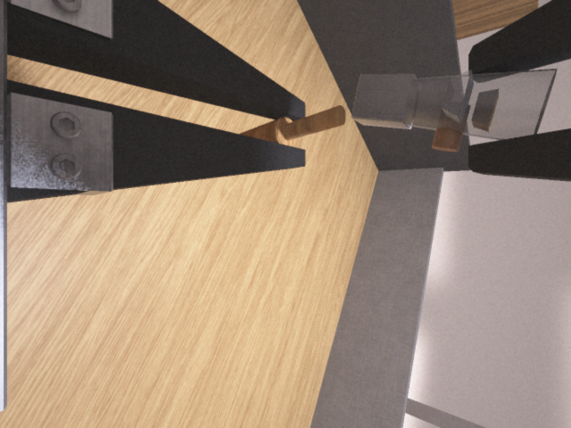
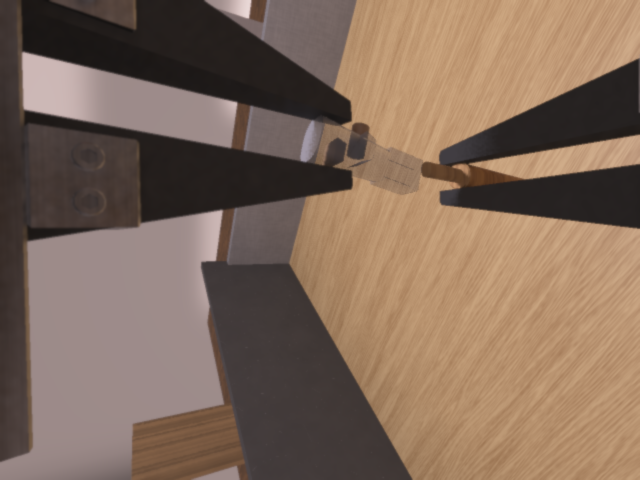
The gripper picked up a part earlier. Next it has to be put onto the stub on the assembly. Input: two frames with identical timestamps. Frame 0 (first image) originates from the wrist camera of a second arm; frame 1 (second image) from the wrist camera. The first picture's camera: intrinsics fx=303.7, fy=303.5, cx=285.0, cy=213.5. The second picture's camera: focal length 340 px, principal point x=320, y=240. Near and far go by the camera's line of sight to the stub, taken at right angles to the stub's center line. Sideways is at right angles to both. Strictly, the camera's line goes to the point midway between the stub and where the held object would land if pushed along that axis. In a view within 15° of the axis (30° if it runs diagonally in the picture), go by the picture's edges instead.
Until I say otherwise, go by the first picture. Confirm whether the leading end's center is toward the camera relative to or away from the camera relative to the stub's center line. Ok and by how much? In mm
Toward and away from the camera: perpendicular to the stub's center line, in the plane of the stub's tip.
4 mm away

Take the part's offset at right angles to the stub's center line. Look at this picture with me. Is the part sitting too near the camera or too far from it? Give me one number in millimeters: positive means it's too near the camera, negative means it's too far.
-4 mm

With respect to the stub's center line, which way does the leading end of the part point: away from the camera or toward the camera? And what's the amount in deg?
9 deg toward

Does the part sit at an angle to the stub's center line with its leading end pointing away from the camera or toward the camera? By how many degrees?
9 deg toward

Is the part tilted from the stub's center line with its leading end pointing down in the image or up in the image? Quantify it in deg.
19 deg up

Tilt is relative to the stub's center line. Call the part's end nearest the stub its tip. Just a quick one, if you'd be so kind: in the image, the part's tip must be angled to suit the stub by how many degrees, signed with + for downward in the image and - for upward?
+19°

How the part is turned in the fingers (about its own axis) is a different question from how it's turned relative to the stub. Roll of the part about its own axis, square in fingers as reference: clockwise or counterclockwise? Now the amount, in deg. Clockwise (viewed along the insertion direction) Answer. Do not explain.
2 deg counterclockwise

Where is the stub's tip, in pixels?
x=341, y=115

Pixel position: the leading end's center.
x=361, y=100

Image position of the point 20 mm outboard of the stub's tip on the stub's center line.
x=403, y=95

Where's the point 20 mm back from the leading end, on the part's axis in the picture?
x=434, y=104

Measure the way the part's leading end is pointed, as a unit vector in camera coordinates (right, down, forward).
[-0.80, -0.25, 0.54]

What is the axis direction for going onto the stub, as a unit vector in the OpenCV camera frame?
[-0.64, 0.00, 0.77]

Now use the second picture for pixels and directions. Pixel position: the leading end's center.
x=411, y=178

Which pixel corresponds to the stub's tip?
x=426, y=169

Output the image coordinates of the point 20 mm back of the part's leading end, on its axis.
x=367, y=161

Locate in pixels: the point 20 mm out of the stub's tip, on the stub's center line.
x=393, y=162

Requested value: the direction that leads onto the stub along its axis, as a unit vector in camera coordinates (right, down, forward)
[0.76, -0.02, 0.65]

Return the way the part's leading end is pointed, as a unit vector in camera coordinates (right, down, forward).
[0.88, 0.23, 0.41]

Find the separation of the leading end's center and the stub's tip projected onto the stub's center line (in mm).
5

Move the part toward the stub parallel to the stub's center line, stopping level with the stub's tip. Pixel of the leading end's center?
x=419, y=179

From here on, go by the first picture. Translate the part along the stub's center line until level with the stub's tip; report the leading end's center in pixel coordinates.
x=346, y=105
